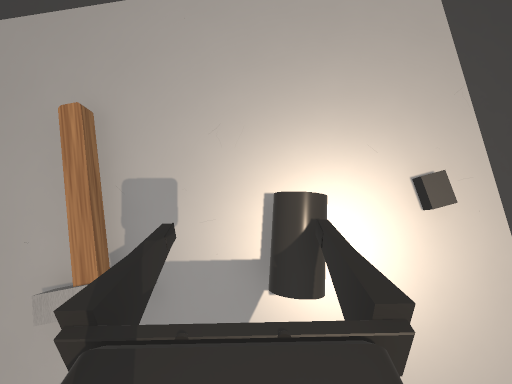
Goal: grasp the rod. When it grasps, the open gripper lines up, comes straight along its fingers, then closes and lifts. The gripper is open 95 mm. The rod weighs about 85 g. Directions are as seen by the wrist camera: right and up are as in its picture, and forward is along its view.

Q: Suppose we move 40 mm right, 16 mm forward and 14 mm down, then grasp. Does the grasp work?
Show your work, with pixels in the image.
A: Open fingertips: (236, 245) and (364, 242)
Their height above the table: 26 mm
Way in: clear.
The fingers overlap it by 21 mm from their tips.
Width at the pads: 40 mm
Once gripped, the pads press on it about 10° from head-on.
Weight: about 85 g
Center of mass: (298, 242)
The pads can hold that.
Answer: Yes
